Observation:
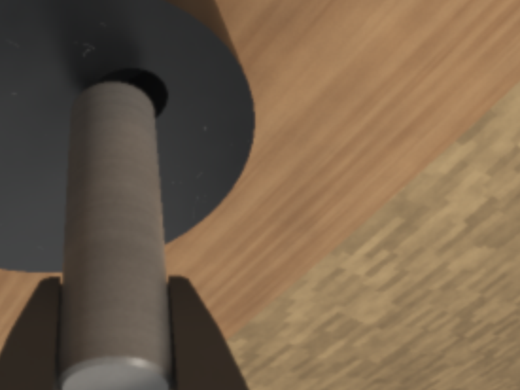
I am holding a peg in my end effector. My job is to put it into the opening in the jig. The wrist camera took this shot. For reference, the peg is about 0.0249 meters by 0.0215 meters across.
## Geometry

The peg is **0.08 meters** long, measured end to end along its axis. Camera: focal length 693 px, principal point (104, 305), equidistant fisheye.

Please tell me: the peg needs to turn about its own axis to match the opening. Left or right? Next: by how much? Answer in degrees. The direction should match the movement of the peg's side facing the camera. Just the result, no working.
0 degrees
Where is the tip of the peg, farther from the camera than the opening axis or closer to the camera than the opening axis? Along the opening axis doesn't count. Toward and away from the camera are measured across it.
Closer
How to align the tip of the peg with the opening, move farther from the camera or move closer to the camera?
Farther
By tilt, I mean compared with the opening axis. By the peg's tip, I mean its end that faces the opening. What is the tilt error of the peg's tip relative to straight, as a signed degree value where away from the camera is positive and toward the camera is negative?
+3°
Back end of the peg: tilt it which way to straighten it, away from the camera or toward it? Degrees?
Away from the camera, 3°
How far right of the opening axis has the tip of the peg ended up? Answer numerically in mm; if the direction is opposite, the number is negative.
-4.8
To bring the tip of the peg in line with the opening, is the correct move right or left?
Right
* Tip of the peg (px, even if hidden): (112, 113)
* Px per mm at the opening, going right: 3.7
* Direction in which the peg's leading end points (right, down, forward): [0.00, -0.81, 0.58]
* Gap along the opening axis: 9.7 mm
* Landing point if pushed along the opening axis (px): (108, 90)
